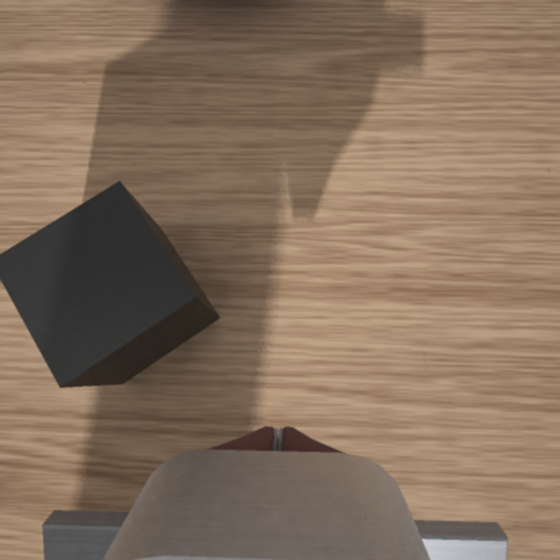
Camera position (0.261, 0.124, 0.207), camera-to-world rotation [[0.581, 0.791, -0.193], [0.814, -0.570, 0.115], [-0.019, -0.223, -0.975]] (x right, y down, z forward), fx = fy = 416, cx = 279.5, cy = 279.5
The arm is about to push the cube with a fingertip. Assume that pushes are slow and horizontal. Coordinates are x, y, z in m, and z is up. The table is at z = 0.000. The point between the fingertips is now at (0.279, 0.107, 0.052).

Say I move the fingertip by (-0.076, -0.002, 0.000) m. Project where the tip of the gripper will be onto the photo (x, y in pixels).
(158, 278)

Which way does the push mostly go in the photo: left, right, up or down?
up

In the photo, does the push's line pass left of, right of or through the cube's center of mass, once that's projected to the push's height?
Right of it

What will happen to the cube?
It slides, and turns counterclockwise by about 25° (seen from above).

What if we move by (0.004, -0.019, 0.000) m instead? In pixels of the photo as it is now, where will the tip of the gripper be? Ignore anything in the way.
(240, 491)

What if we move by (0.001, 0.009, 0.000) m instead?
(301, 435)

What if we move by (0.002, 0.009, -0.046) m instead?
(299, 422)

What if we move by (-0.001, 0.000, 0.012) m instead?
(275, 451)

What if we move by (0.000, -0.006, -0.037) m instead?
(268, 442)

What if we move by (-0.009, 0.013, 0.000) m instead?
(293, 402)

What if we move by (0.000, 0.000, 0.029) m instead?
(275, 465)
